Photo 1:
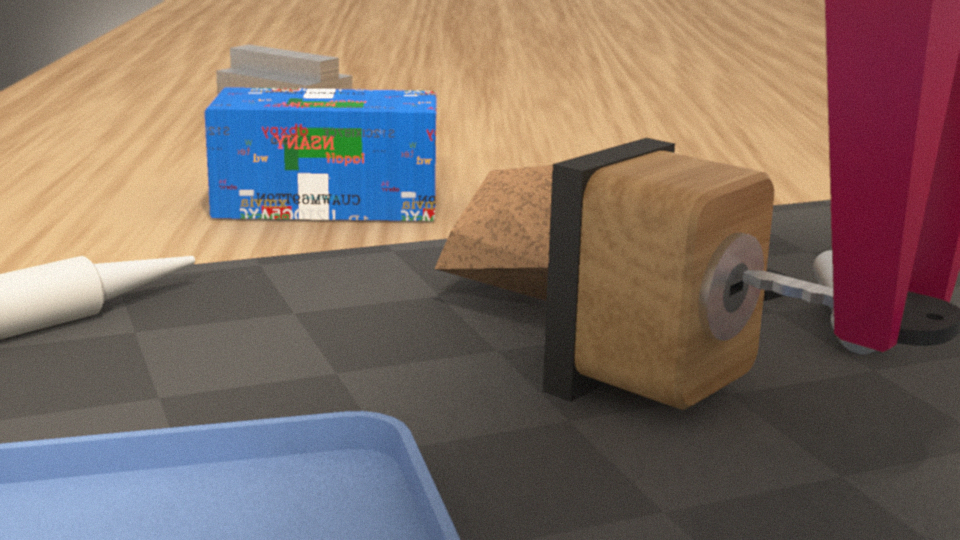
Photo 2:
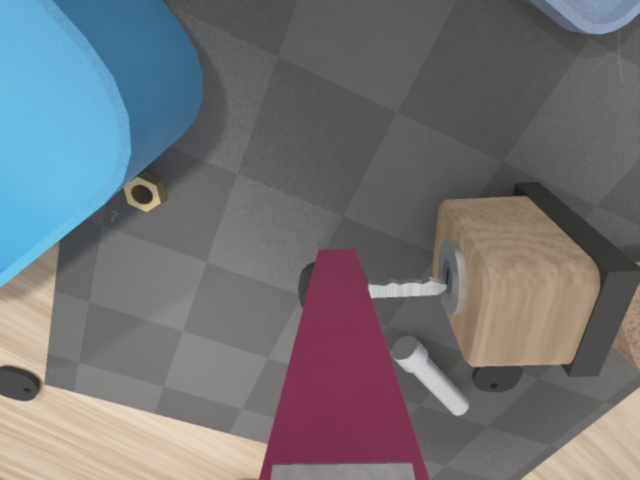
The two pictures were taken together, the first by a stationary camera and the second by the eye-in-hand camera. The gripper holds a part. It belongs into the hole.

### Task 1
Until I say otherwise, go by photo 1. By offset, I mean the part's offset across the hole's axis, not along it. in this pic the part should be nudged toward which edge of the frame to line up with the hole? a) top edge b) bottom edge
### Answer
b

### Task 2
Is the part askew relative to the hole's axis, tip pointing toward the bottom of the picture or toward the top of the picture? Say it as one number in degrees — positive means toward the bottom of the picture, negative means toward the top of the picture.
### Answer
0.6

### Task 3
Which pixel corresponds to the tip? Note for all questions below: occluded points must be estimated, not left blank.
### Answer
(745, 276)

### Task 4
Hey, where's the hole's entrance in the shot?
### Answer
(736, 288)

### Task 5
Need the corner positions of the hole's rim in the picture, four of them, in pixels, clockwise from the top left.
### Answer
(729, 285), (743, 279), (742, 290), (728, 296)

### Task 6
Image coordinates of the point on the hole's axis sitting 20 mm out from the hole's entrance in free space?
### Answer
(813, 309)

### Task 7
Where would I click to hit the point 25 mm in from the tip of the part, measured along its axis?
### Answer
(844, 301)

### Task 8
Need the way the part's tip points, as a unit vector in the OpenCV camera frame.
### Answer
[-0.76, -0.23, 0.61]

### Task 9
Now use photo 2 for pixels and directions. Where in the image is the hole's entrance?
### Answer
(447, 276)

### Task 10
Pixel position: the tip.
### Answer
(445, 285)

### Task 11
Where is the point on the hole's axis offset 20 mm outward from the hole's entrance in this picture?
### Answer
(389, 278)

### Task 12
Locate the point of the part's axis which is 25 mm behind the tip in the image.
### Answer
(372, 288)

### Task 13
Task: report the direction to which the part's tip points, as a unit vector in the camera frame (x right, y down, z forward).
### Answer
[1.00, -0.05, -0.04]

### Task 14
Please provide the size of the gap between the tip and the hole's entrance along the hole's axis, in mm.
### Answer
1.4

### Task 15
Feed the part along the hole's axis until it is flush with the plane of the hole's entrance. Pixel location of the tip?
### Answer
(449, 284)

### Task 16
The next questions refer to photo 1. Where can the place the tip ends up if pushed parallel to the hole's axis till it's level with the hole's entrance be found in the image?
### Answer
(740, 274)
